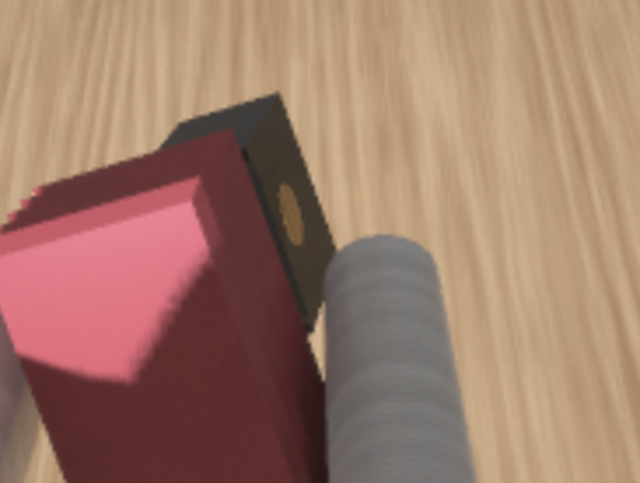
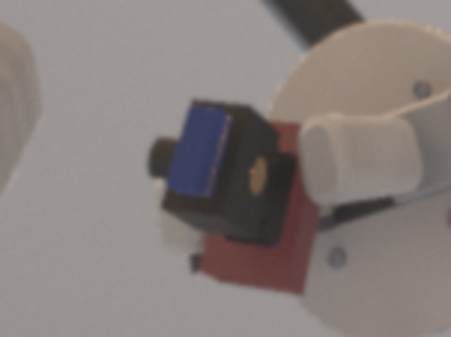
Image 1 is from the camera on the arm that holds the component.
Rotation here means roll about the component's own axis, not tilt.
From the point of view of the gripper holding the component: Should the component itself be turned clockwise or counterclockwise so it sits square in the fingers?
clockwise
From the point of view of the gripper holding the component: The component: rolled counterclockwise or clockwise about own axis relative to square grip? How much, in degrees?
20° counterclockwise
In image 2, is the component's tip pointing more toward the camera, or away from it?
toward
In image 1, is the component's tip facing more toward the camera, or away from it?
away
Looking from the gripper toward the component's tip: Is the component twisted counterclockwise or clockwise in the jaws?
counterclockwise
